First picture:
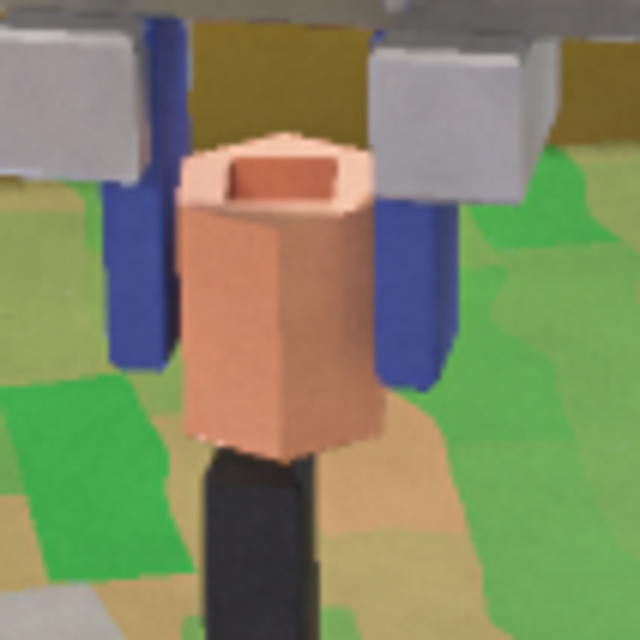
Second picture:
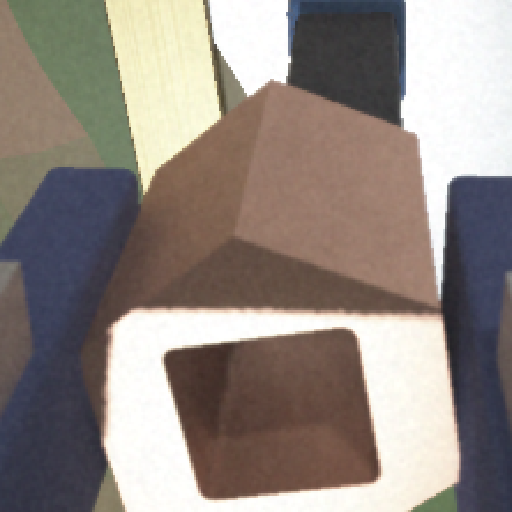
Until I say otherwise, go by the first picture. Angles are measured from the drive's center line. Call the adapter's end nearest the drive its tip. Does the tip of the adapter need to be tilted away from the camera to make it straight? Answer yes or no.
no

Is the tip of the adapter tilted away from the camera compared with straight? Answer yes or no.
yes

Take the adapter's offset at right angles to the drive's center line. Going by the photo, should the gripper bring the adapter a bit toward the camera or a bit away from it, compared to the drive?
A bit away from the camera, 2.6 mm.

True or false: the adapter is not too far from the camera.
True

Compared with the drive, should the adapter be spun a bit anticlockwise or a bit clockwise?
clockwise

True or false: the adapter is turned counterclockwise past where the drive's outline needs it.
True

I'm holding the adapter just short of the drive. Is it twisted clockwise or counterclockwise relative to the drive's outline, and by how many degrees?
Counterclockwise, 7 degrees.

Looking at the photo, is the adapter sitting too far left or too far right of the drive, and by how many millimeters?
Too far right, 3.3 mm
